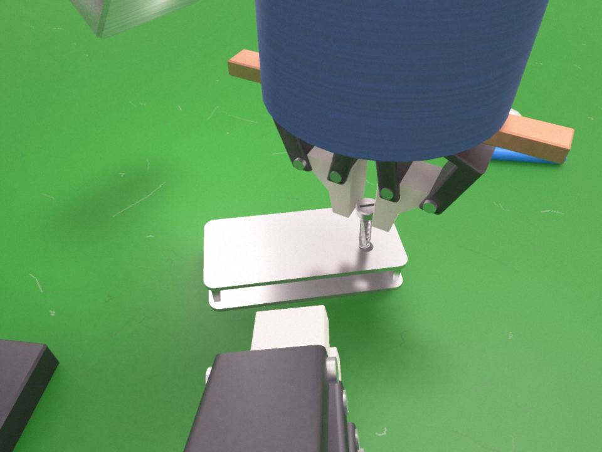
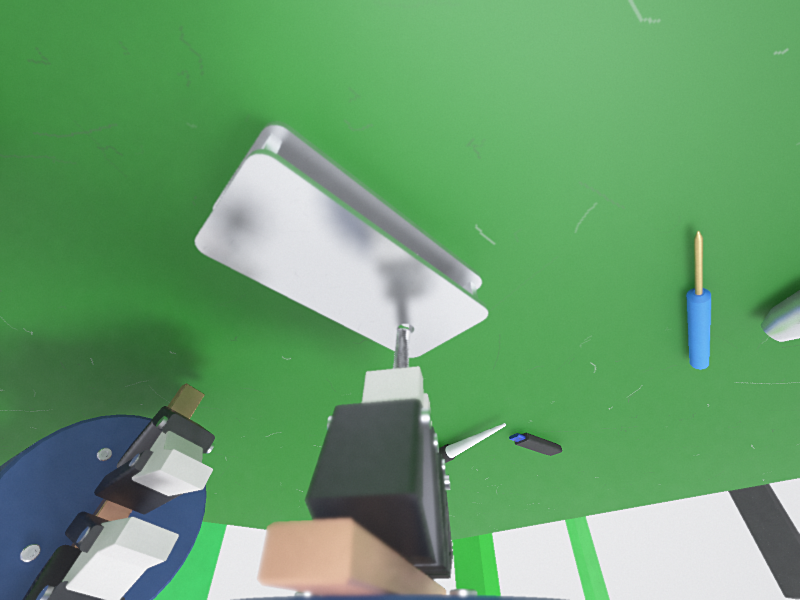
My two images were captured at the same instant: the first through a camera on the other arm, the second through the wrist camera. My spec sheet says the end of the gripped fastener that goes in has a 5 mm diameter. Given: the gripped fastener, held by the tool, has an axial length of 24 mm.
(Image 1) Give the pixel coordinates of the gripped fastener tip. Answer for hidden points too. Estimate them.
[364, 244]

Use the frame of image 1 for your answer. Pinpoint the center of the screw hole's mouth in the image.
[366, 246]

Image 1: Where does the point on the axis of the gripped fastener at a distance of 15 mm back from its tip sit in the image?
[366, 221]

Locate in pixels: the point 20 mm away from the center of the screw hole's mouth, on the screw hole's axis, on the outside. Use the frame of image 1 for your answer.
[370, 213]

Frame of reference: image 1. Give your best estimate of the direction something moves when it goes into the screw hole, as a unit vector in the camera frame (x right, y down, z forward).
[0.01, 0.70, 0.71]

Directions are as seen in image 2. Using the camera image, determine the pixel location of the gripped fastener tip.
[403, 332]

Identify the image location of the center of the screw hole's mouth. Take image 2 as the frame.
[405, 329]

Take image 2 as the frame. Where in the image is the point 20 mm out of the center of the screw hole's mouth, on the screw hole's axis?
[406, 380]

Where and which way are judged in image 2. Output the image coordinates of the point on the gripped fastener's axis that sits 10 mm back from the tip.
[401, 356]

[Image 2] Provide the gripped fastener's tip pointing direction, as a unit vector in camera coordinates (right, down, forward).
[0.07, -0.76, 0.65]

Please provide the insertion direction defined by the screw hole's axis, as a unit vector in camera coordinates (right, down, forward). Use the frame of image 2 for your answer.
[0.00, -0.75, 0.66]

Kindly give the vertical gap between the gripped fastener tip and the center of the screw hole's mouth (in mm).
2

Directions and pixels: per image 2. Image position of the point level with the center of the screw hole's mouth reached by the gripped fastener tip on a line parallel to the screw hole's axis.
[403, 328]

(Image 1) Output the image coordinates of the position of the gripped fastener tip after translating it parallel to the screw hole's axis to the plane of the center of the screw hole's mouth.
[363, 246]

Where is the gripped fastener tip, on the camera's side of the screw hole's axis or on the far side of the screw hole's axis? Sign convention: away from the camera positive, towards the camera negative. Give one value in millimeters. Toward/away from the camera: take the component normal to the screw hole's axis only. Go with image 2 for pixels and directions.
-1

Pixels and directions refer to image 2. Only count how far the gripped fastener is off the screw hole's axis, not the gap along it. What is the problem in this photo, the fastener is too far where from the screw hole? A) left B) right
A

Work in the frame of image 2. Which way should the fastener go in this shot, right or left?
It should go right.

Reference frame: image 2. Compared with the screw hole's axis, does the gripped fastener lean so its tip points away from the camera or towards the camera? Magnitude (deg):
1 degree towards

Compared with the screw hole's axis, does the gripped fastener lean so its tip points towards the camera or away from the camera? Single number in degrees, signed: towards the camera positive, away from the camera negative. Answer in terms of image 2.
1

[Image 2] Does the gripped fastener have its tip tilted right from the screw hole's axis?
yes
